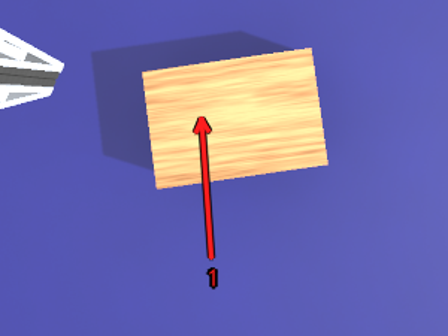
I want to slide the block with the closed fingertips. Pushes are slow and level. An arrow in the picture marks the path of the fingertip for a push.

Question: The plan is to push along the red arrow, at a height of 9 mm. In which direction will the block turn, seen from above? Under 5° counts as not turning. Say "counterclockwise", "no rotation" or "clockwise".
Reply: clockwise
